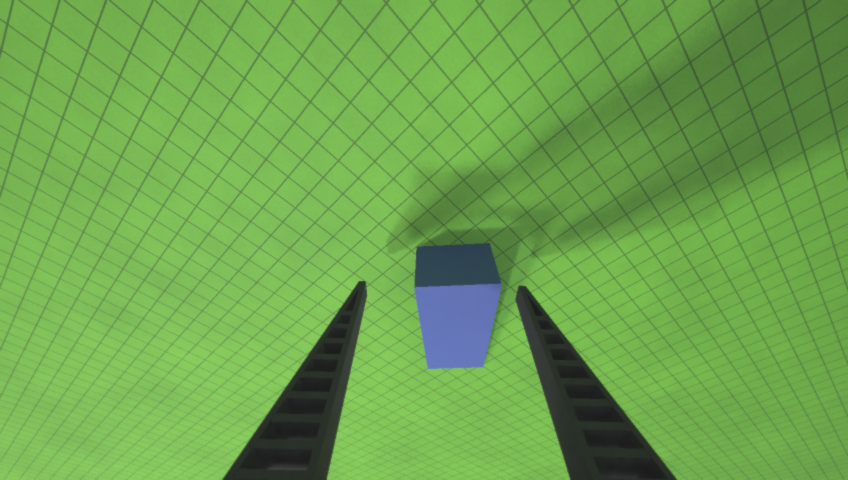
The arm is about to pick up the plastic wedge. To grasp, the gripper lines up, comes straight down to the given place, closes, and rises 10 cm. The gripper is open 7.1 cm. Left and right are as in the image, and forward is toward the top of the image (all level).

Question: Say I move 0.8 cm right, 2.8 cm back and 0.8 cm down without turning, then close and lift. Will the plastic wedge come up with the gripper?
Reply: Yes

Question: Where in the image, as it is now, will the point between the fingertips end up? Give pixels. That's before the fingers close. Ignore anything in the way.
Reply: [455, 319]

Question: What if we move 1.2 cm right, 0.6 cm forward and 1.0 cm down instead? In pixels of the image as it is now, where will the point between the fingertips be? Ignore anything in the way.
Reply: [466, 266]
